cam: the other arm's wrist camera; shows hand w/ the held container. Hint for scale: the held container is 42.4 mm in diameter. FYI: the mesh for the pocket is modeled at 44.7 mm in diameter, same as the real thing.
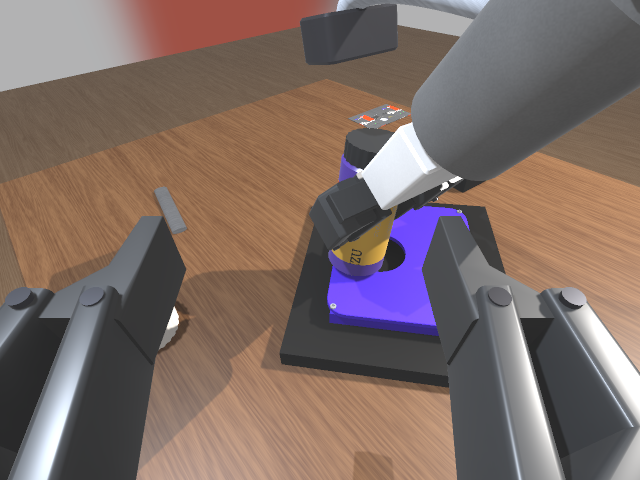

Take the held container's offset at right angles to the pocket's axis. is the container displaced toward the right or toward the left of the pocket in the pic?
toward the left

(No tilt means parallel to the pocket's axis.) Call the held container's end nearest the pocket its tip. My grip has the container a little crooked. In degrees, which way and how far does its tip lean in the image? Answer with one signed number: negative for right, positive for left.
6°

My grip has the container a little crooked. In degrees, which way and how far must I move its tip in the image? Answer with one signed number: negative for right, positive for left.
-6°

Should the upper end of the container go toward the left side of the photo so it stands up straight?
Yes

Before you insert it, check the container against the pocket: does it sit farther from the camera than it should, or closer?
Closer

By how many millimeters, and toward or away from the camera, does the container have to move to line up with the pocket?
13.7 mm away from the camera.

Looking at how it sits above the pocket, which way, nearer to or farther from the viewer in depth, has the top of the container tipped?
Away from the viewer

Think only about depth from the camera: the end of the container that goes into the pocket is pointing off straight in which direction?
Toward the camera
